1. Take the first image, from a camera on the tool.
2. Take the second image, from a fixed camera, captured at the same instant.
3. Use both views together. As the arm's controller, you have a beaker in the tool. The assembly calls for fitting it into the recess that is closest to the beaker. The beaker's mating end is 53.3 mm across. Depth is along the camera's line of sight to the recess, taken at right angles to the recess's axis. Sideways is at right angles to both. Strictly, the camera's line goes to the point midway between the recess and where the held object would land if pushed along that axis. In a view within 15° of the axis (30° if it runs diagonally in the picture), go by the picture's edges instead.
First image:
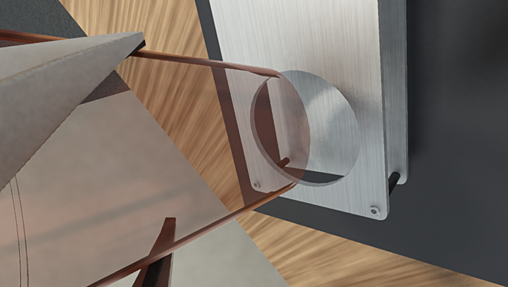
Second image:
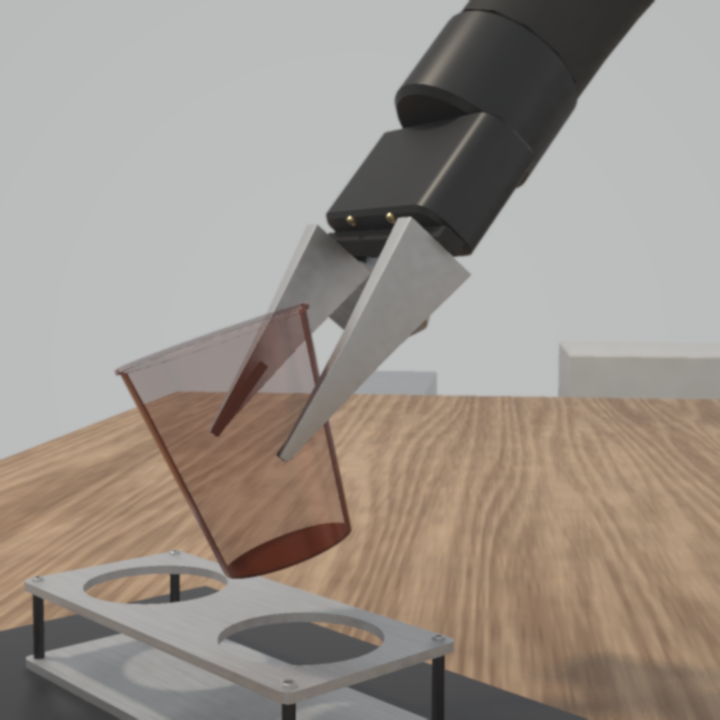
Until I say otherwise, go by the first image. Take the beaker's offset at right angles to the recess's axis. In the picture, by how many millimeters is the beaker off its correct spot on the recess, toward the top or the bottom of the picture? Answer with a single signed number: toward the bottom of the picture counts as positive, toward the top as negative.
-8.9 mm

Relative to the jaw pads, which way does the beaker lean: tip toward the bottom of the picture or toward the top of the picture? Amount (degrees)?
Down, 7.6°

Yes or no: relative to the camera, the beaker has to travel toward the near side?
No

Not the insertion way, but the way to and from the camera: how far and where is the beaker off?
9.6 mm too close to the camera

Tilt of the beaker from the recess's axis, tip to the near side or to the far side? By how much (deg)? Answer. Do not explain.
Near side, 7.0°

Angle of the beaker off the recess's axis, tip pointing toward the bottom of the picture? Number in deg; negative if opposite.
+17.7

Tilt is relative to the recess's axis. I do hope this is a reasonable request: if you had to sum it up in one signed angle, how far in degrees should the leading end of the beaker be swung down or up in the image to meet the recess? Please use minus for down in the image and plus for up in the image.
+17.7°
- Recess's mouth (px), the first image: (298, 132)
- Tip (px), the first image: (264, 132)
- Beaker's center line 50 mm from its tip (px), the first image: (144, 153)
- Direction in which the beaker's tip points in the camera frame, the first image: [0.82, -0.16, 0.55]
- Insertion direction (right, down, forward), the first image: [0.62, -0.39, 0.68]
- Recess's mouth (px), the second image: (301, 636)
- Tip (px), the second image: (288, 550)
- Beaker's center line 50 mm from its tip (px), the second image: (246, 432)
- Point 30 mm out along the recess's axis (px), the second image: (301, 560)
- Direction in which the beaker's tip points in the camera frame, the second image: [0.32, 0.94, 0.10]
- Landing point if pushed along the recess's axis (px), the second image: (288, 627)
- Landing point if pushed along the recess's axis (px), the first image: (301, 109)
